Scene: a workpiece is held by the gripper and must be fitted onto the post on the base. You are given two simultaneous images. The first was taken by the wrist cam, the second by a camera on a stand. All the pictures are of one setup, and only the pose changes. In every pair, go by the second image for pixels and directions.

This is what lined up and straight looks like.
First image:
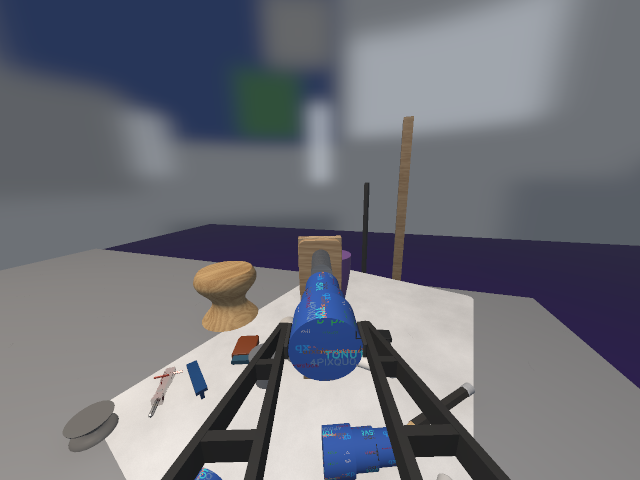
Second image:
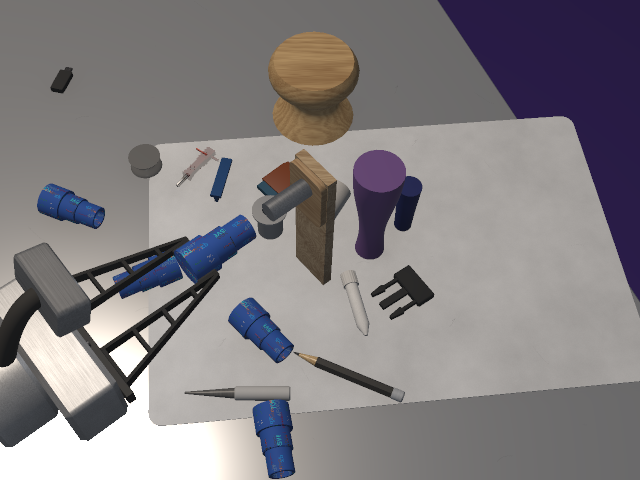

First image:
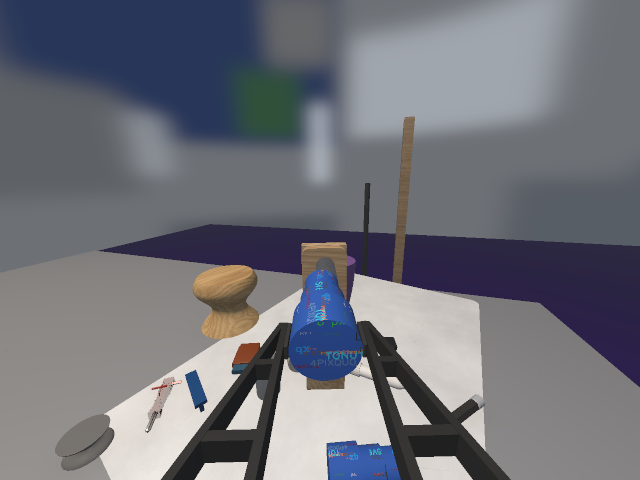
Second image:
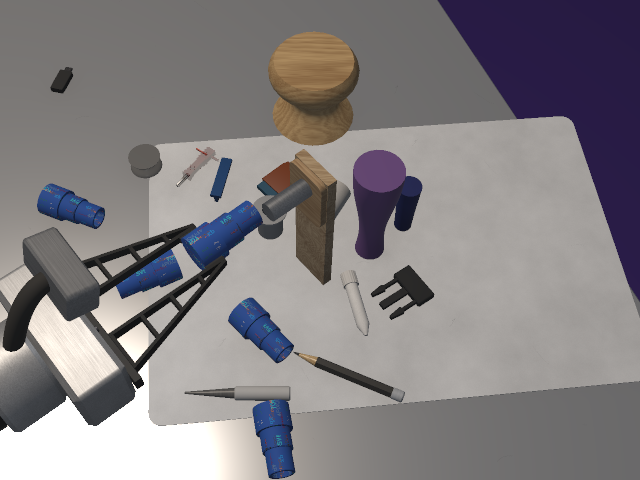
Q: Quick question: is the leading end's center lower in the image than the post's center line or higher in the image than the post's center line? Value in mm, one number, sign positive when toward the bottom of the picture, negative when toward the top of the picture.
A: -6

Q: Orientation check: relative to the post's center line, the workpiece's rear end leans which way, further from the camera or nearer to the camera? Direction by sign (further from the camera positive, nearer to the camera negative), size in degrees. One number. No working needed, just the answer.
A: 2

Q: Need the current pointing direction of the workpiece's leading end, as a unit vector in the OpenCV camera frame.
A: [0.76, -0.57, 0.32]
